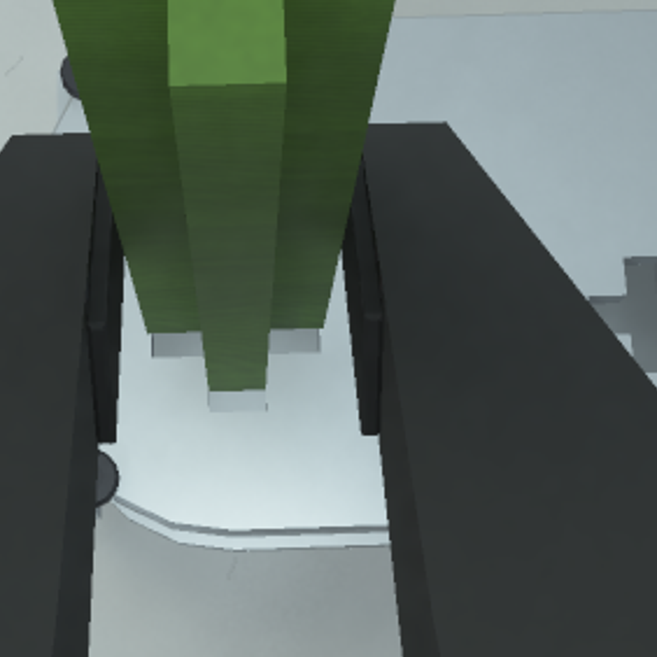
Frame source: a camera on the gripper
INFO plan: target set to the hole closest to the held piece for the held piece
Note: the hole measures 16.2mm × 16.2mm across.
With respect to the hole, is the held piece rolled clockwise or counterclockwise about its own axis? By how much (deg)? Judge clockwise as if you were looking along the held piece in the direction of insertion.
0°
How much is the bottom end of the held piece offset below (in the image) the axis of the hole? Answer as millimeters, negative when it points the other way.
0.0
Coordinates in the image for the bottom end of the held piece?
x=234, y=303
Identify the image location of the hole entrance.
x=235, y=327
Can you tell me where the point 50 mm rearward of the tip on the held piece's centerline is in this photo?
x=229, y=150
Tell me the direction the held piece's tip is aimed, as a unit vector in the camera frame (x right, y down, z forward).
[-0.01, 0.31, 0.95]
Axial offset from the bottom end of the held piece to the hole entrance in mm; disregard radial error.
Can't tell exactly from nearly end-on: about 0 to 17 mm. A look from the side would help.
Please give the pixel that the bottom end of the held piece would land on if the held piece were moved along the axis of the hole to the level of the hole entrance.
x=235, y=327
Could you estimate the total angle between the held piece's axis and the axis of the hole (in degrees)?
0°
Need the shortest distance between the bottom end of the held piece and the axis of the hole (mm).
0.0 mm
